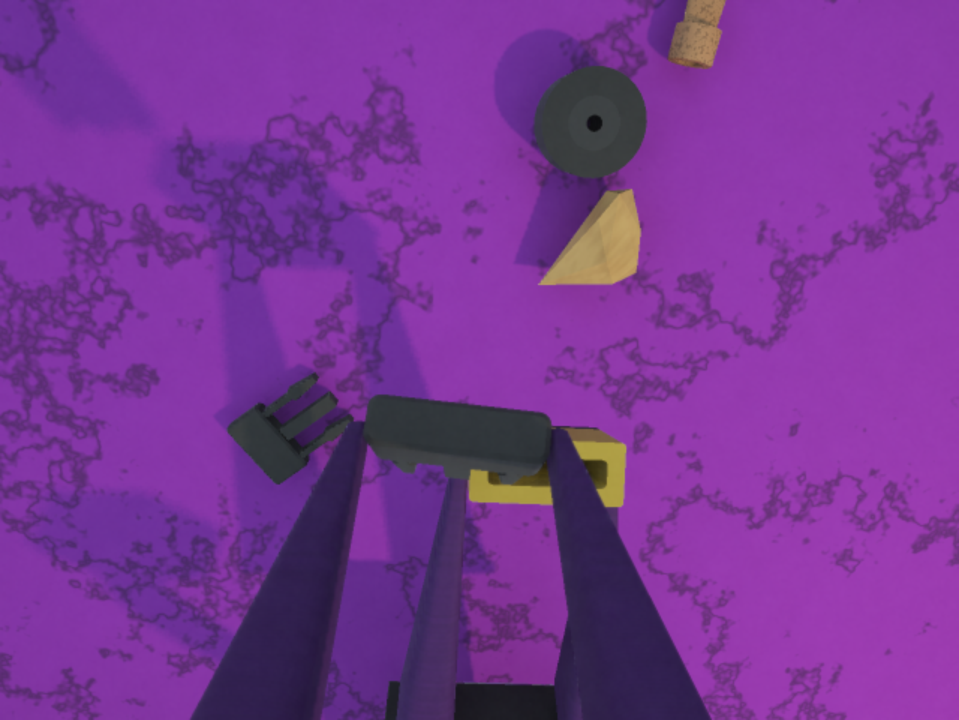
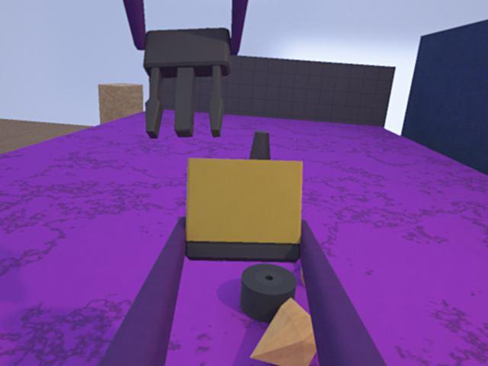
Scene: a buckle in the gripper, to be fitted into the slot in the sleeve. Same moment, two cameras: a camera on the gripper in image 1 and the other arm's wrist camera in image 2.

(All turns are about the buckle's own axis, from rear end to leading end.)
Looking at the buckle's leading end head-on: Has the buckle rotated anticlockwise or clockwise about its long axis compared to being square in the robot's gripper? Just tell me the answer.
anticlockwise
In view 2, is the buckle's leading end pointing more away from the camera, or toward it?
toward
